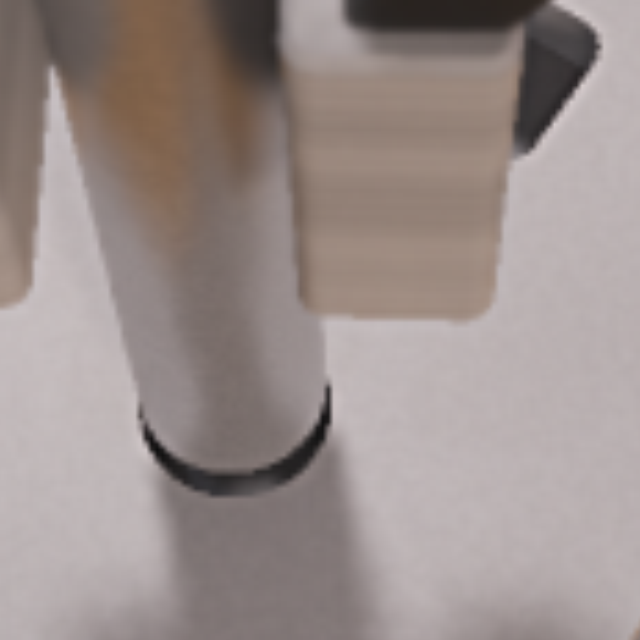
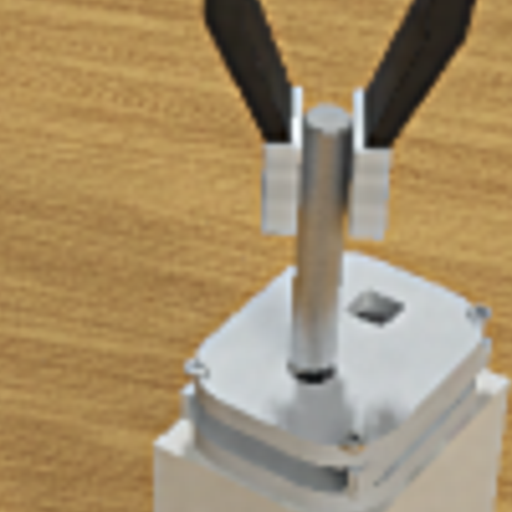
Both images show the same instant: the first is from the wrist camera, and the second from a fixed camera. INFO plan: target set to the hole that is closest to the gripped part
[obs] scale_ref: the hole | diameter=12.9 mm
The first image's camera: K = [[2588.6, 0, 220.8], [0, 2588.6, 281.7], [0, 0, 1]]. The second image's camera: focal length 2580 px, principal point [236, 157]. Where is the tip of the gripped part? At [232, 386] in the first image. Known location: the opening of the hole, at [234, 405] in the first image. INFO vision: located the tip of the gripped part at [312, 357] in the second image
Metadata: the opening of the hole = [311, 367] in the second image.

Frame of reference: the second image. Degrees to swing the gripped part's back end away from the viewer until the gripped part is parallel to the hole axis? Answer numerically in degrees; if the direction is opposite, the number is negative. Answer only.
0

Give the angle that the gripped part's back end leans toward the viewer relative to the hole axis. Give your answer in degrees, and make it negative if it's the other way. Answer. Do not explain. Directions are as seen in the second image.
0
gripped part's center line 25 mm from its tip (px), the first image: [209, 236]
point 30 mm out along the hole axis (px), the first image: [207, 226]
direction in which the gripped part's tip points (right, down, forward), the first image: [0.05, 0.37, 0.93]
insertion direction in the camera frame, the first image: [0.05, 0.37, 0.93]
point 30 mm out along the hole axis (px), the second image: [317, 274]
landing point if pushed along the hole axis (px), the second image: [311, 367]
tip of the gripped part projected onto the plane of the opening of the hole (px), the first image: [235, 403]
